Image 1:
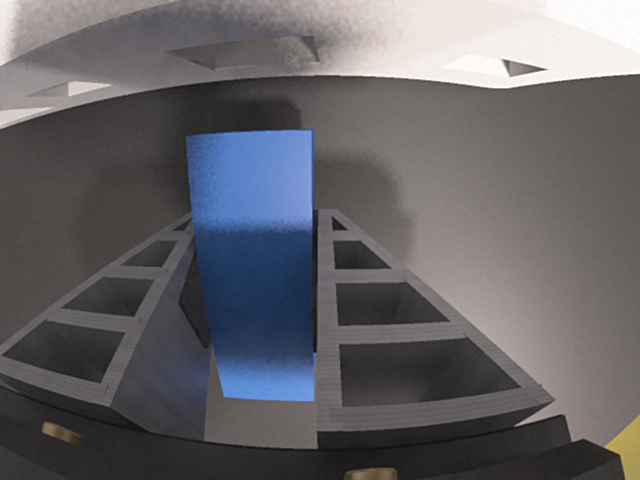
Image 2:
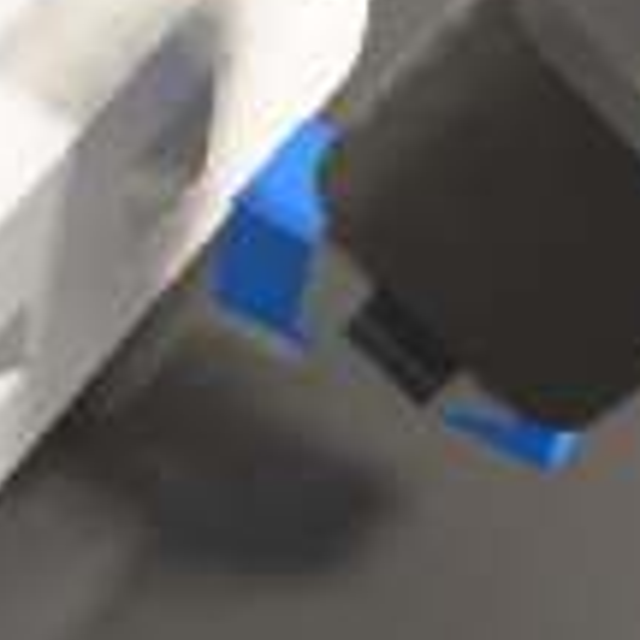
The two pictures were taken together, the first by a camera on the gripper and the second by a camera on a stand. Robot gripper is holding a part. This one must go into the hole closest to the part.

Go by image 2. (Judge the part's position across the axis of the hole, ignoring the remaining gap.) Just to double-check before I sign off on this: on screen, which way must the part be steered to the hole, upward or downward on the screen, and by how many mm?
Downward, 0.7 mm
